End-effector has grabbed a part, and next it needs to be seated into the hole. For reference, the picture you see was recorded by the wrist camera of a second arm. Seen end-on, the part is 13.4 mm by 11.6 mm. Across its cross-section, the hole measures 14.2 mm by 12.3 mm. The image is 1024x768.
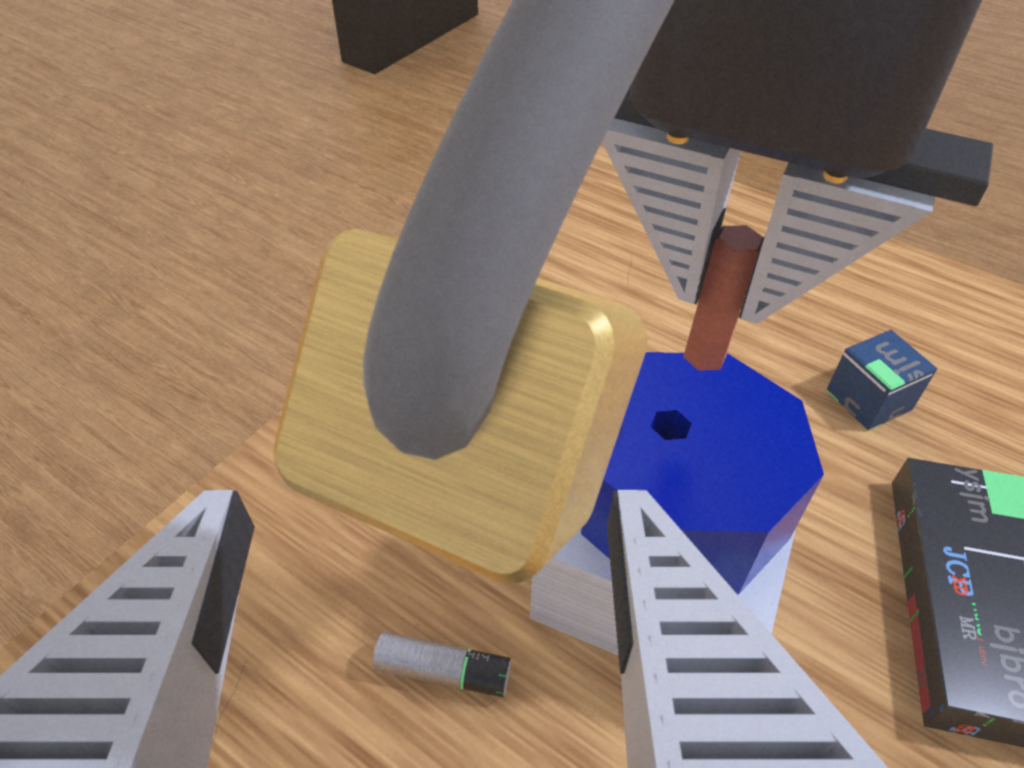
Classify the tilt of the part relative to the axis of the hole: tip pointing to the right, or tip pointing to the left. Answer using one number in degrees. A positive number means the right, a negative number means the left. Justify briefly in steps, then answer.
Tip at (704, 357)
30 mm back along its center line: (727, 281)
If it were straight, that would be at (724, 282)
The difference has a component of 2.3 px to the right
At about 3.73 px/mm, that's 2.3 / 3.73 = 0.6 mm
Its tail end leans asin(0.6 / 30) = 1° that way, so its tip points to the left
Answer: -1
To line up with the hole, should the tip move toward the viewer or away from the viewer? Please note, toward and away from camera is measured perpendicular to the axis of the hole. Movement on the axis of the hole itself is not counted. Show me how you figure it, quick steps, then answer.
Tip at (704, 357), hole at (671, 424)
Gap along the axis ≈ 30.5 mm
Pushed straight in, it lands at (686, 421)
Its miss has a component of 7.4 px away from the viewer
Scale that way ≈ 2.28 px/mm
Offset = 7.4 / 2.28 = 3.2 mm
Answer: toward
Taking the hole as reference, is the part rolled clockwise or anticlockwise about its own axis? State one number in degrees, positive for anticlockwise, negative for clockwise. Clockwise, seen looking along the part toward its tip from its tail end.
-2
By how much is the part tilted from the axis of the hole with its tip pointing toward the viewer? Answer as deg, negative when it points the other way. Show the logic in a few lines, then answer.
If it were straight, the part would be seen about 46° from end-on
It's seen about 47° from end-on
Its tail end leans 47 - 46 = 1° away from the viewer, so its tip points toward the viewer
Answer: 1
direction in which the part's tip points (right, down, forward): [-0.03, 0.68, 0.73]
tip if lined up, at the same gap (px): (687, 361)
